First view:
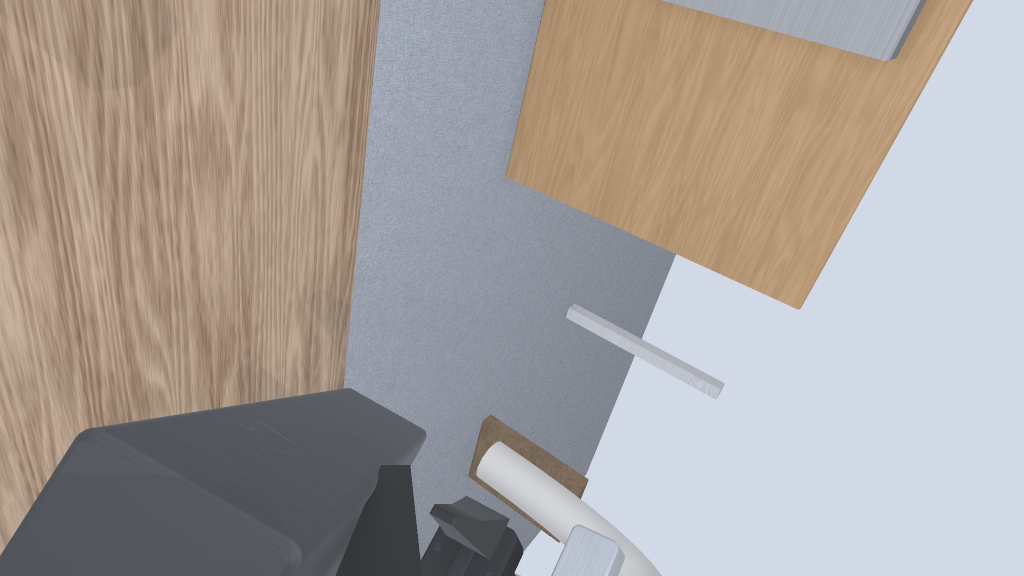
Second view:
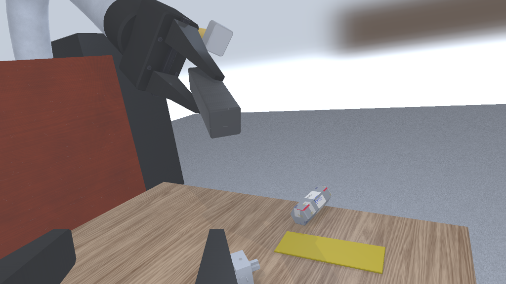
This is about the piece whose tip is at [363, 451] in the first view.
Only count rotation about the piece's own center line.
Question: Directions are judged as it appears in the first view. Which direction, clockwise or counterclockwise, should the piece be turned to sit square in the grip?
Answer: counterclockwise

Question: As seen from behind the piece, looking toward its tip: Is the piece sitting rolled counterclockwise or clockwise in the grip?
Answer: clockwise

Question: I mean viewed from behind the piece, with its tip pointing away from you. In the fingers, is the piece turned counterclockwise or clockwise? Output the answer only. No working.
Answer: clockwise

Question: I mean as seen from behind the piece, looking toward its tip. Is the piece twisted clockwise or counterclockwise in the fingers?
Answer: clockwise
